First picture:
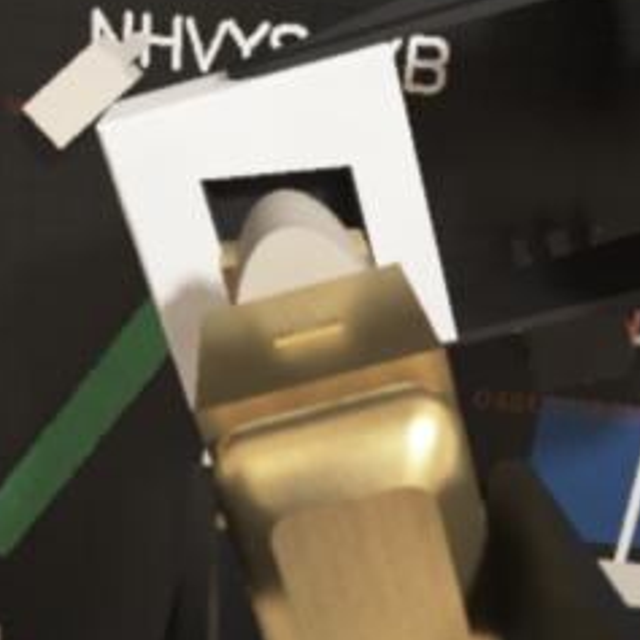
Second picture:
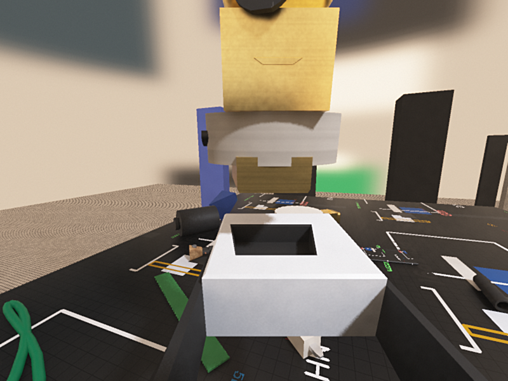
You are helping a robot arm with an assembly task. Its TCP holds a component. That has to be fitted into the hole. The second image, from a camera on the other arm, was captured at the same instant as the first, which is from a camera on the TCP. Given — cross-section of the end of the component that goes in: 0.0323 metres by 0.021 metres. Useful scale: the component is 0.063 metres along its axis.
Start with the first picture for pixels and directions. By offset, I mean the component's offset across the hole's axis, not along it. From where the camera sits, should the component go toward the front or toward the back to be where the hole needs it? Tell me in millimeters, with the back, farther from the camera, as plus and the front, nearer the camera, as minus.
-1 mm

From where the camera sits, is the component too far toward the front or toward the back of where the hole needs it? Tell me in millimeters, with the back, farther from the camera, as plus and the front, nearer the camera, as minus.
+1 mm
